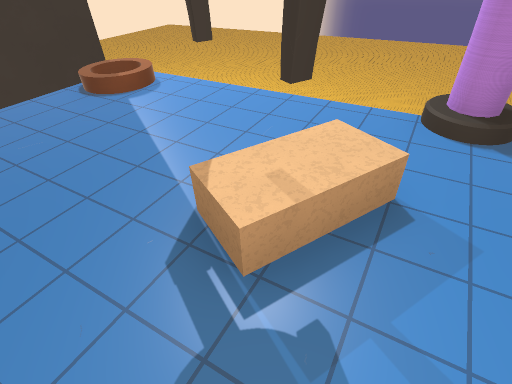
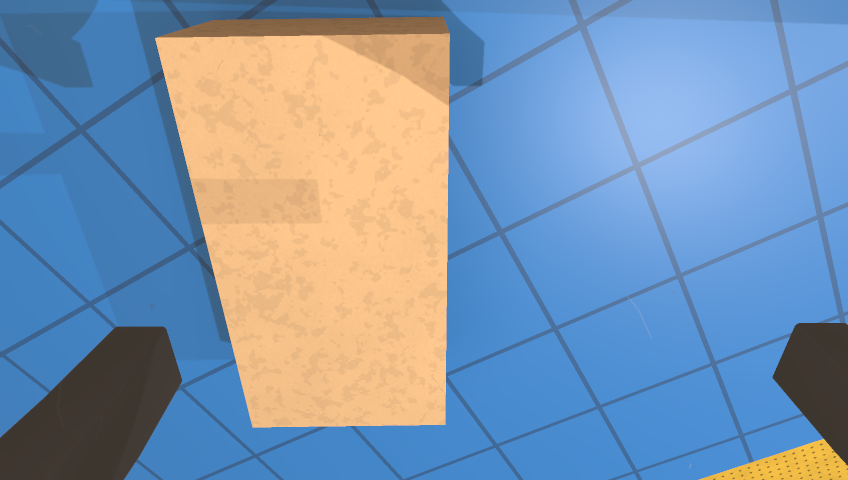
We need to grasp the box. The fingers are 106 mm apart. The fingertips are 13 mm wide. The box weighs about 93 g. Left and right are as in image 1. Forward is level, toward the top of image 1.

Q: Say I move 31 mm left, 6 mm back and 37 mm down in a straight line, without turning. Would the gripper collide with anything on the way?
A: No
